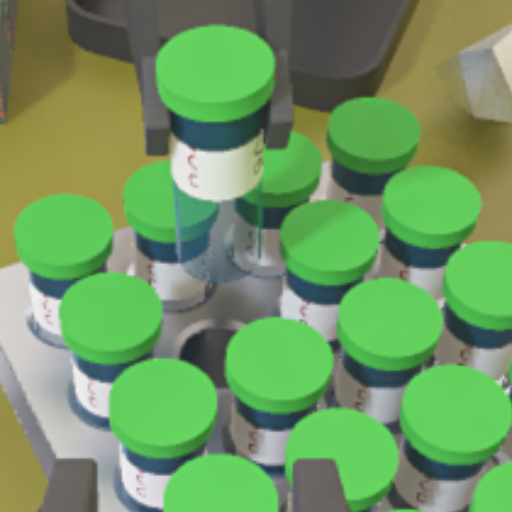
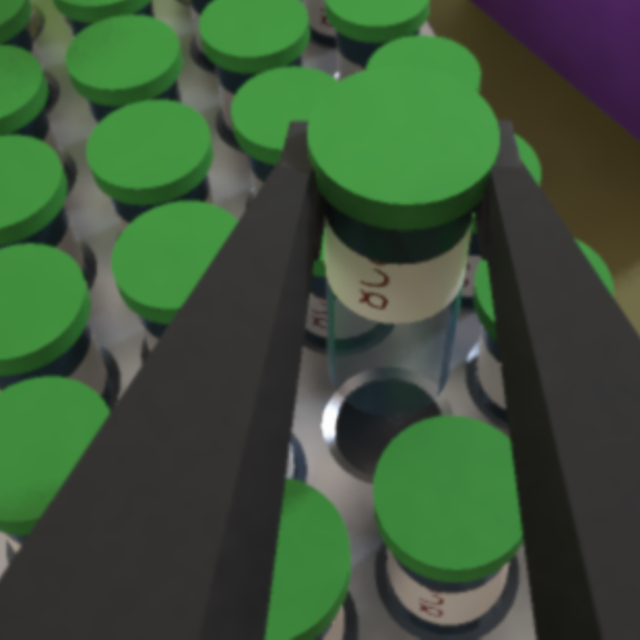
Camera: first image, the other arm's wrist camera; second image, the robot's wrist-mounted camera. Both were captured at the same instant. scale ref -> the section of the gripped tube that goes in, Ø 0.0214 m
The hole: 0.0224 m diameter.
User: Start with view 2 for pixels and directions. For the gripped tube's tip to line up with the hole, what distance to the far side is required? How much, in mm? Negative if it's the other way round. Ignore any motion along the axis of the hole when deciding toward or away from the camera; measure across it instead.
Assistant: 6.2
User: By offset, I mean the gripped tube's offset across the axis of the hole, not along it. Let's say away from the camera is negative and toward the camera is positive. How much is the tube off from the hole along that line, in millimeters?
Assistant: +6.2 mm
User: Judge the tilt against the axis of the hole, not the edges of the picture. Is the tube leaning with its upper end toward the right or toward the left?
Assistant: Its upper end is leaning toward the right.
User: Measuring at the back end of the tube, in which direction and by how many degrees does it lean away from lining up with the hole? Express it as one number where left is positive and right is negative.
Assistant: -2°
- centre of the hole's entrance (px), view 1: (219, 354)
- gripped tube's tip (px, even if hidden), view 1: (219, 254)
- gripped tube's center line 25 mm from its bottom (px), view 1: (217, 180)
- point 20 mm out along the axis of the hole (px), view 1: (221, 305)
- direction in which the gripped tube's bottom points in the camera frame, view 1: [0.03, 0.55, 0.83]
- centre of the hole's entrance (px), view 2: (389, 424)
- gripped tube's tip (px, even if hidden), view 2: (389, 364)
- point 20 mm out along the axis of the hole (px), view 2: (388, 371)
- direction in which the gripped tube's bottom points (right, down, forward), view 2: [-0.04, 0.69, 0.73]
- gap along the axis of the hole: 32.6 mm
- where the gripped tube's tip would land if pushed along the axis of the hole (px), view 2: (390, 452)
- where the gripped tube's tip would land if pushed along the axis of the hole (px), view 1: (216, 337)
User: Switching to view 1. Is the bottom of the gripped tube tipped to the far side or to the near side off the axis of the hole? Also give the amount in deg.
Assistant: 0 degrees
